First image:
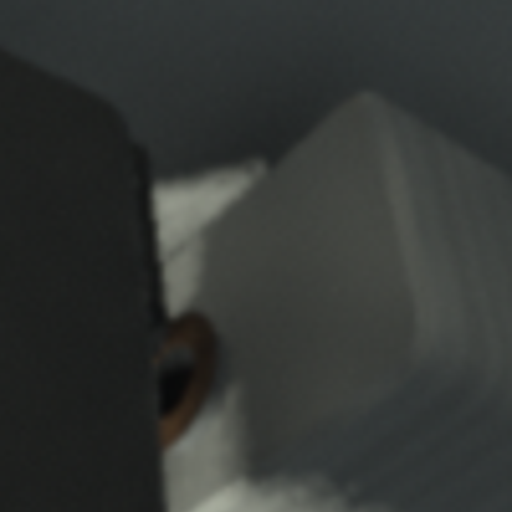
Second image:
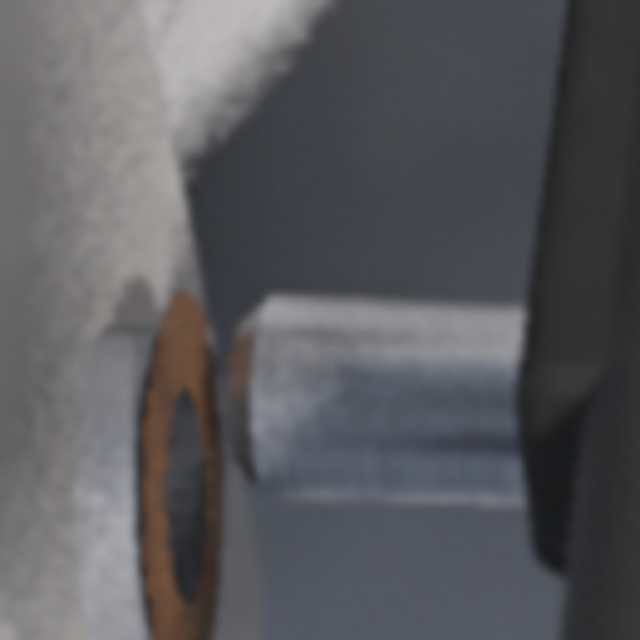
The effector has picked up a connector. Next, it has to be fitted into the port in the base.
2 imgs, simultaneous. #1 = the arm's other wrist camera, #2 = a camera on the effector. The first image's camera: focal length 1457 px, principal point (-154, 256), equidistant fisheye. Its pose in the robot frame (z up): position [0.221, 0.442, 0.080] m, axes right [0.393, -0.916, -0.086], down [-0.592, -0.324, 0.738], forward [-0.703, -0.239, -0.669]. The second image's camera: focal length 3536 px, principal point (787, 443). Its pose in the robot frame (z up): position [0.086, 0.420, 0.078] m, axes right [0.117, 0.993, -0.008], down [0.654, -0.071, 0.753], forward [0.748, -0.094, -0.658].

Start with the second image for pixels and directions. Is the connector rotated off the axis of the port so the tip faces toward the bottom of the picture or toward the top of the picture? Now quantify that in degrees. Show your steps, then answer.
Tip at (241, 395)
10 mm back along its center line: (610, 404)
If it were straight, that would be at (611, 393)
The difference has a component of 11.4 px toward the bottom of the picture
At about 37.16 px/mm, that's 11.4 / 37.16 = 0.3 mm
Its back end leans asin(0.3 / 10) = 2° that way, so its tip points toward the top of the picture
Answer: up, 2 deg
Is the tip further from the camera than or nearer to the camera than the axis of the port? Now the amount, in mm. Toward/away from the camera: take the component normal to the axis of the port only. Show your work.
The second image: tip at (241, 395), port at (185, 496)
The first image: tip at (151, 340), port at (168, 383)
Let g be the gap along the axis, d the offset away from the second image's camera, and s the offset downward in the second image
s ≈ -2.7 mm
In the second image it looks 1.5 mm out along the axis: 0.98 g + 0.19 d = 1.5
In the first image it looks -2.3 mm across the axis (down is positive): -1.0 d + 0.06 s = -2.3
Solving: g = 1.1 mm, d = 2.1 mm
Answer: further, 2.1 mm
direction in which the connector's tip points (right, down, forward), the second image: [-1.00, -0.02, 0.05]
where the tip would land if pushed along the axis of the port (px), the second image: (199, 395)
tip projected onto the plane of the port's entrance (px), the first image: (164, 345)
